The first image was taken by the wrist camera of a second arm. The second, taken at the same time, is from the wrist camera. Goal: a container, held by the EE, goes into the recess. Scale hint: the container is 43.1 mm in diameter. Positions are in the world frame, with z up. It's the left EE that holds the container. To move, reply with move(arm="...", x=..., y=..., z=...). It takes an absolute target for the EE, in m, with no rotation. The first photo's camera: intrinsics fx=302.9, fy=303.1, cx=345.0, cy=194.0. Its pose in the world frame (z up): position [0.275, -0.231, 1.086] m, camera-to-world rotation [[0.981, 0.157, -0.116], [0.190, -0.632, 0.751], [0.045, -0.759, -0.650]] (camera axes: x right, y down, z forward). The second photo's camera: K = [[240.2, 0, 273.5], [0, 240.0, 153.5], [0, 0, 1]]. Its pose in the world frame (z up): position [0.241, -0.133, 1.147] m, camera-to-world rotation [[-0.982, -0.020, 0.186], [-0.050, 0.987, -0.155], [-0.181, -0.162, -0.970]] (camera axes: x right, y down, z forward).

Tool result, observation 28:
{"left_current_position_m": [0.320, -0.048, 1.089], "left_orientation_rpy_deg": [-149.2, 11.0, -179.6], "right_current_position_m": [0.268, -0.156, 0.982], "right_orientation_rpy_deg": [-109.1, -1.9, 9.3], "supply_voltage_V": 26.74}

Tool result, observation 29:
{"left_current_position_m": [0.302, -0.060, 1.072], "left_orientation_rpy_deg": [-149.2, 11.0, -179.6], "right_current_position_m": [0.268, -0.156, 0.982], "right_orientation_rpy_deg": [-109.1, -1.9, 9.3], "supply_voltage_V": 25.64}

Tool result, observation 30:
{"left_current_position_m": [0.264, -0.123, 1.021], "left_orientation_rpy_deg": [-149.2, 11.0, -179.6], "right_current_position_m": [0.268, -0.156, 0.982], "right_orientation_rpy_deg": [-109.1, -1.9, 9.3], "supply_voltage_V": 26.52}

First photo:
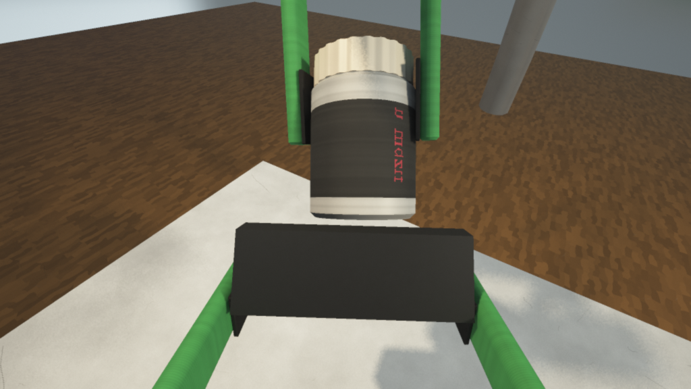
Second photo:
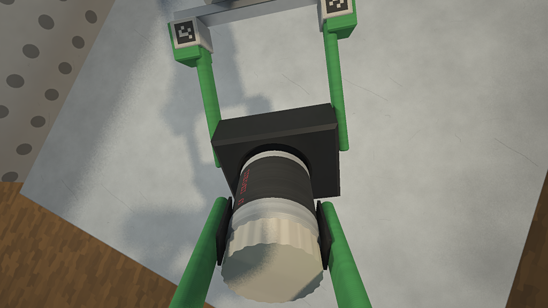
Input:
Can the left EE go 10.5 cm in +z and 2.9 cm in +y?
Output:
move(arm="left", x=0.264, y=-0.094, z=1.126)

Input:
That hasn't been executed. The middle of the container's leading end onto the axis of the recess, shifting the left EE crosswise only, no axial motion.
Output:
move(arm="left", x=0.264, y=-0.123, z=1.021)
